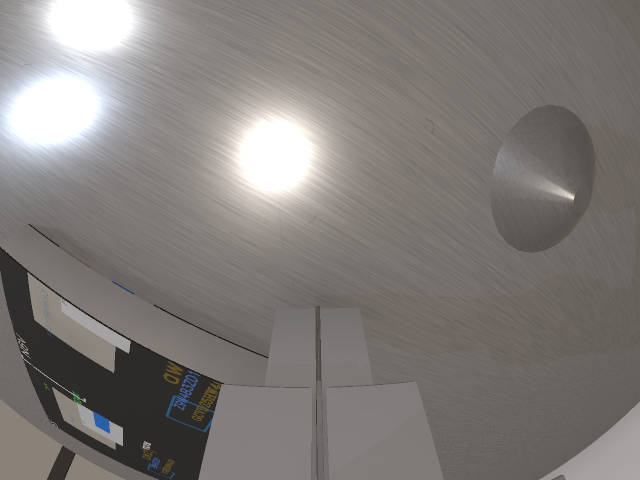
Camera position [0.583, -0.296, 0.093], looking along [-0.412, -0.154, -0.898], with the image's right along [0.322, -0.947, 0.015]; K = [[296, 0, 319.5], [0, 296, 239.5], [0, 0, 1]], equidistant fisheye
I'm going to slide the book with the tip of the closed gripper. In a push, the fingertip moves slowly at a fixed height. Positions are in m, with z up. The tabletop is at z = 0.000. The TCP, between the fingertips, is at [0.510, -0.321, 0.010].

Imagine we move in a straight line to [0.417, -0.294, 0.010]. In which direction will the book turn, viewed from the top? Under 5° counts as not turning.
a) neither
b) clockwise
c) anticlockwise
b
